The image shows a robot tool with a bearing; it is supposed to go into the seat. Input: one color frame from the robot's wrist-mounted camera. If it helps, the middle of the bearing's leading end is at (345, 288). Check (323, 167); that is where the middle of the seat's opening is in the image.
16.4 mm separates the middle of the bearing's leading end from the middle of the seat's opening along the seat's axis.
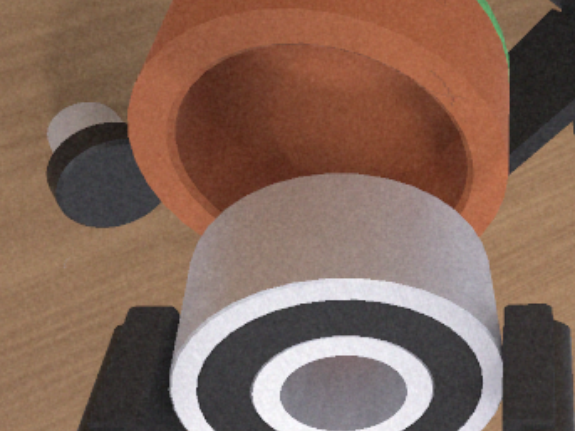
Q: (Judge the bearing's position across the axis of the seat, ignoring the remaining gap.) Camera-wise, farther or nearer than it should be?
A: Farther

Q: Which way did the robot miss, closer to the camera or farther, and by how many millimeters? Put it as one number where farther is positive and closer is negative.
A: +6.3 mm

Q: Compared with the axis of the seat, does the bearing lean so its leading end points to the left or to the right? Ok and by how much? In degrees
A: 6° left

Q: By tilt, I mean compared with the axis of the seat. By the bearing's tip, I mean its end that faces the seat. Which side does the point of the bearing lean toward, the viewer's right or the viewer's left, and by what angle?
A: The viewer's left, 6°

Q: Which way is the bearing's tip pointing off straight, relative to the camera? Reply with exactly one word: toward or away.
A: away

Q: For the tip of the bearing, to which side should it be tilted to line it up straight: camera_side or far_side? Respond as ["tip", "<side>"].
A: ["tip", "camera_side"]
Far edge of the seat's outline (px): (309, 255)
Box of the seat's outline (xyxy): [173, 49, 466, 258]
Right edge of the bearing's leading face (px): (485, 301)
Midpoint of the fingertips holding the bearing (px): (348, 333)
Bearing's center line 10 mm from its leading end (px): (344, 342)
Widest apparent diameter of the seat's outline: 298 px
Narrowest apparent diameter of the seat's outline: 202 px
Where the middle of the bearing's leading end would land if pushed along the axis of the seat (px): (359, 204)
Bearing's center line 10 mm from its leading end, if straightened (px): (335, 347)
